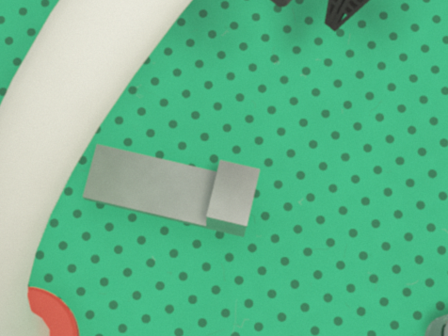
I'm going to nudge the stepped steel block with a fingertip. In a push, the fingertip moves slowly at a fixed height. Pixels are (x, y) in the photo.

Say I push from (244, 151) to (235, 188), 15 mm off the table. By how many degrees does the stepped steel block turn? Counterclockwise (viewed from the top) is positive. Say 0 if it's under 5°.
-9
